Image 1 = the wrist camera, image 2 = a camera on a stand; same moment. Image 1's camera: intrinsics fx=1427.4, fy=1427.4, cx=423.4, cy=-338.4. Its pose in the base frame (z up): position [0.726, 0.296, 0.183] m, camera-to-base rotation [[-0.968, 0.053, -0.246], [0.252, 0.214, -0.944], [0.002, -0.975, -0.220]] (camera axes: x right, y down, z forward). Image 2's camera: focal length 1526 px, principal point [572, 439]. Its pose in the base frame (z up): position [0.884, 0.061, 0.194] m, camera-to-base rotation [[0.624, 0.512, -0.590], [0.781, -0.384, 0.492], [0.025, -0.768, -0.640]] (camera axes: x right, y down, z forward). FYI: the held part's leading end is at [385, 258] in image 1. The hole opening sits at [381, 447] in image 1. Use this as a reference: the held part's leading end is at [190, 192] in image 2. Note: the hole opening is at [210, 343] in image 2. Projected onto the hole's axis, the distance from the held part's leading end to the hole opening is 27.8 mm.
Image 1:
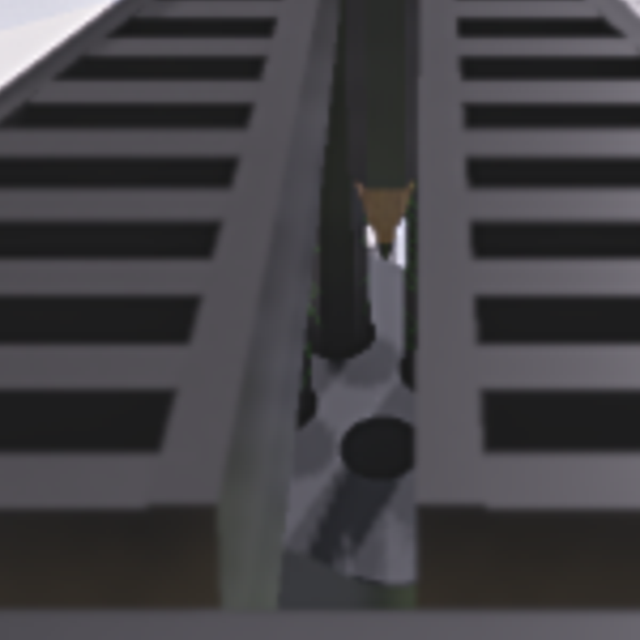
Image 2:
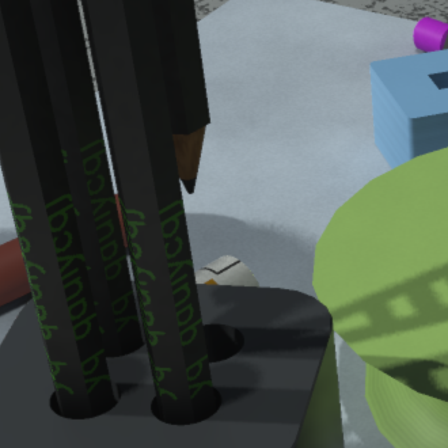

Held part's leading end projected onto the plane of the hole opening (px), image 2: [213, 340]
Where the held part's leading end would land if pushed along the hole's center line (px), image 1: [385, 450]
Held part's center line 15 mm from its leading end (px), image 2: [177, 102]
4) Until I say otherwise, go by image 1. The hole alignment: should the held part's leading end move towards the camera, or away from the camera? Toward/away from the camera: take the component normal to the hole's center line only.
Away
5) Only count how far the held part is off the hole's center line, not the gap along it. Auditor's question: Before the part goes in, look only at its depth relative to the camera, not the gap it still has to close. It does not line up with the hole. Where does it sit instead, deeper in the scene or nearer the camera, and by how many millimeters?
Nearer the camera, 0.6 mm
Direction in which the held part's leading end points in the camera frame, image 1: [0.00, 0.97, 0.22]
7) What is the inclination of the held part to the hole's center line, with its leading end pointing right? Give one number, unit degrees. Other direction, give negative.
0
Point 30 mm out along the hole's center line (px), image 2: [185, 182]
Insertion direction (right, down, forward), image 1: [0.00, 0.98, 0.22]
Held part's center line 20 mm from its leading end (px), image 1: [384, 111]
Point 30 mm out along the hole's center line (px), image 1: [380, 239]
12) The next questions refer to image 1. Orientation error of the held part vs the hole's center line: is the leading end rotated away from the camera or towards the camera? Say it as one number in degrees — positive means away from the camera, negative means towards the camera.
0
